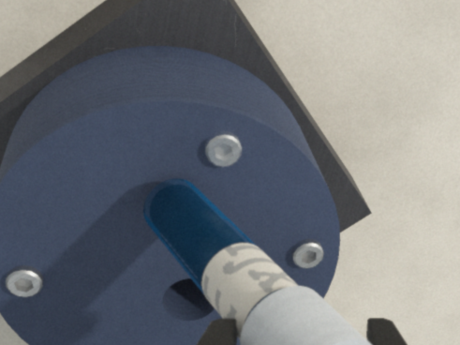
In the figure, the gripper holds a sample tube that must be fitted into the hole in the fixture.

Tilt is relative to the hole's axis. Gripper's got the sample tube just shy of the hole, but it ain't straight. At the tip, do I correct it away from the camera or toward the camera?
Toward

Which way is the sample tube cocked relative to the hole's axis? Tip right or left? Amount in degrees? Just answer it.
Left, 19°

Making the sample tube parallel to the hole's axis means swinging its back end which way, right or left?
Left

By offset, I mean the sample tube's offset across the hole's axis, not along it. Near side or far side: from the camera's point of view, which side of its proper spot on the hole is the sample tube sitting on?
Near side

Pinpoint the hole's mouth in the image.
(190, 300)

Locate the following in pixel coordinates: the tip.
(171, 204)

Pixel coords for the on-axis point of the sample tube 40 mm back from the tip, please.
(269, 312)

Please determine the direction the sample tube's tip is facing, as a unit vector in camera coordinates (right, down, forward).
[-0.52, -0.45, 0.73]

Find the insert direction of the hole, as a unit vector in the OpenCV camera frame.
[-0.22, -0.57, 0.79]

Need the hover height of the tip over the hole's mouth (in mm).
4 mm

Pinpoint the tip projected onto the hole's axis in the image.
(191, 312)

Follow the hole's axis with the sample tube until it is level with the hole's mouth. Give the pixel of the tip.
(169, 193)
